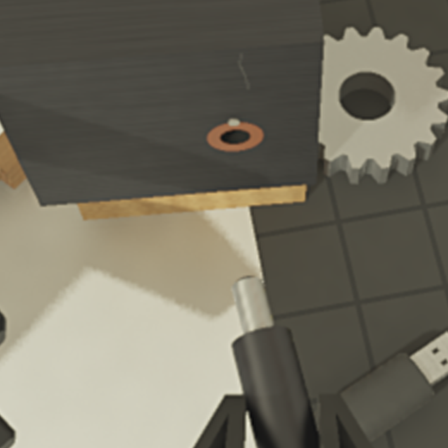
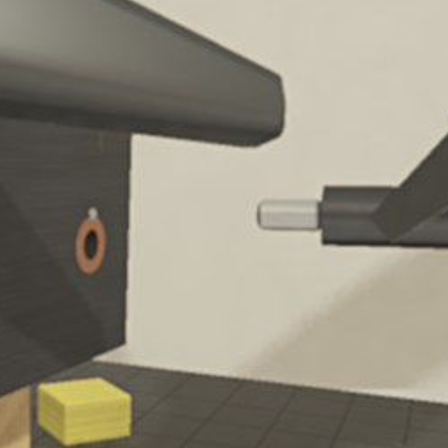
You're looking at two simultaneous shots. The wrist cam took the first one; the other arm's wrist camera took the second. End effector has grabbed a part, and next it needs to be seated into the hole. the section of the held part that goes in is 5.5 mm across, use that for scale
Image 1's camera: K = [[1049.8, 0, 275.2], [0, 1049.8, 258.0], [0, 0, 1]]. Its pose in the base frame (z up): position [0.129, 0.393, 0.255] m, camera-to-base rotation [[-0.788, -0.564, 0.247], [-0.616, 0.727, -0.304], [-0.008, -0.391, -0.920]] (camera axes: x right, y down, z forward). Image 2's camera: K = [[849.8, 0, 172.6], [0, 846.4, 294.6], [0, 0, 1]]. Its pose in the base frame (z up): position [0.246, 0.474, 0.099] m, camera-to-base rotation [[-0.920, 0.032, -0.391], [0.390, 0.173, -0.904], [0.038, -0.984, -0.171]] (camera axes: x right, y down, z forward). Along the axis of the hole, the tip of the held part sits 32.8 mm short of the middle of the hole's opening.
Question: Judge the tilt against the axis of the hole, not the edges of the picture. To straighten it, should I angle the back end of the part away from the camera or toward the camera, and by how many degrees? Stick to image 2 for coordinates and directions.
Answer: Toward the camera, 8.8 degrees

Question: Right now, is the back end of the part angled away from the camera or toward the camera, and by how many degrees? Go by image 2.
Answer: Away from the camera, 8.8 degrees

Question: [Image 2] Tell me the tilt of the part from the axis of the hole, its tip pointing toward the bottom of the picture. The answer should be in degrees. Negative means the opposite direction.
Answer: 3.2
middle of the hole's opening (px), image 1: [235, 136]
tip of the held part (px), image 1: [246, 280]
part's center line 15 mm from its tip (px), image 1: [266, 361]
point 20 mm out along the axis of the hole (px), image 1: [243, 232]
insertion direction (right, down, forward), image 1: [-0.09, -0.92, 0.39]
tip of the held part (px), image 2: [258, 214]
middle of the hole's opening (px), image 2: [91, 244]
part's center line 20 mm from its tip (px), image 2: [377, 216]
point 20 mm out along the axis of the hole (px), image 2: [188, 253]
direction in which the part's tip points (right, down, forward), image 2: [-0.97, -0.04, 0.26]
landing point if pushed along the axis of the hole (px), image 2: [91, 202]
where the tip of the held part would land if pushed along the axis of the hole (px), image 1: [232, 115]
